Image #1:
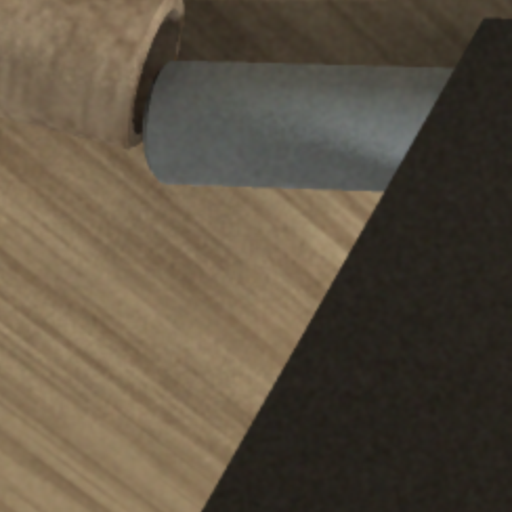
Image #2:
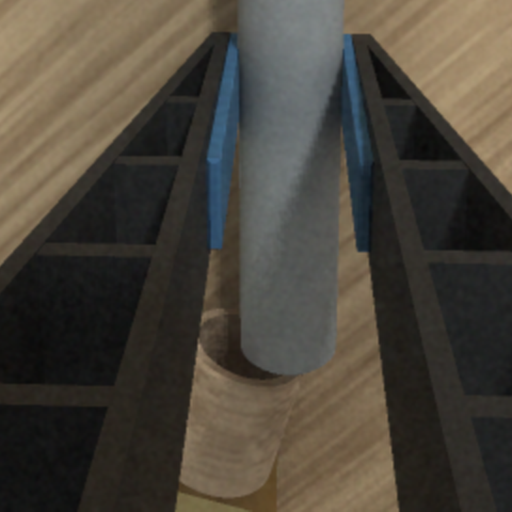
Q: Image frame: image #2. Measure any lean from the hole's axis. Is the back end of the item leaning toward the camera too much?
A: Yes
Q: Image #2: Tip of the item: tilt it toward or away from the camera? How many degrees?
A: Toward, 4°
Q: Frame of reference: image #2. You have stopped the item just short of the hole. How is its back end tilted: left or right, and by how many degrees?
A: Left, 15°
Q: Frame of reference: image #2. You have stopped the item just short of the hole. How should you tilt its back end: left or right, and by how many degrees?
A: Right, 15°
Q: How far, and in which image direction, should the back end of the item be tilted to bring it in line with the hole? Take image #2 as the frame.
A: 15° to the right
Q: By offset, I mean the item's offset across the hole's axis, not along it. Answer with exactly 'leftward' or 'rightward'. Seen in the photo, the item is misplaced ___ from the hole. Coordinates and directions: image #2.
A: rightward
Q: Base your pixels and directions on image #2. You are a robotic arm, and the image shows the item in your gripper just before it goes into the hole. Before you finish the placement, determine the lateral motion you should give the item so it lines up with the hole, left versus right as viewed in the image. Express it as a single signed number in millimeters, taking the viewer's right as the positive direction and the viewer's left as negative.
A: -5.3 mm
